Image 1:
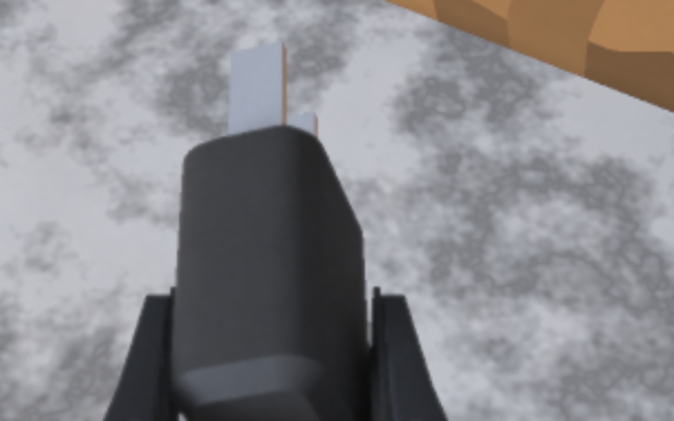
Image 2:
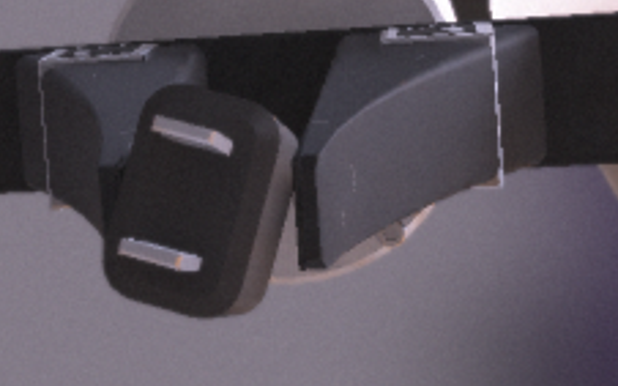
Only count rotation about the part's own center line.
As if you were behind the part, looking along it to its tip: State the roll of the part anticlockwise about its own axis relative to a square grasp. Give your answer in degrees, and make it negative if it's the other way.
18
